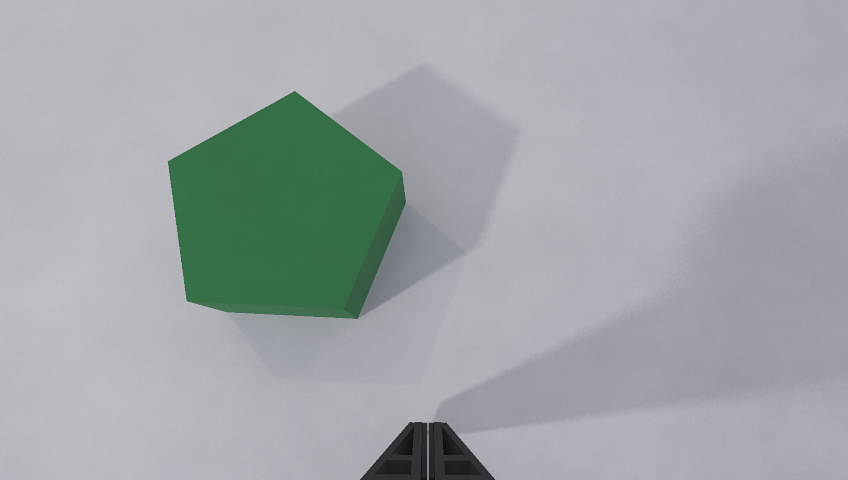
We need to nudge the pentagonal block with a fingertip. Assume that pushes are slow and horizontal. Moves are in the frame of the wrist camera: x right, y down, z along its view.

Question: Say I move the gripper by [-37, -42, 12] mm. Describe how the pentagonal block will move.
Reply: It slides along with almost no turn.

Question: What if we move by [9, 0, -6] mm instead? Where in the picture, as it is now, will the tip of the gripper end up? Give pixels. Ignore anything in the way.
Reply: [458, 442]

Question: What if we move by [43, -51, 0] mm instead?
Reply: [570, 266]
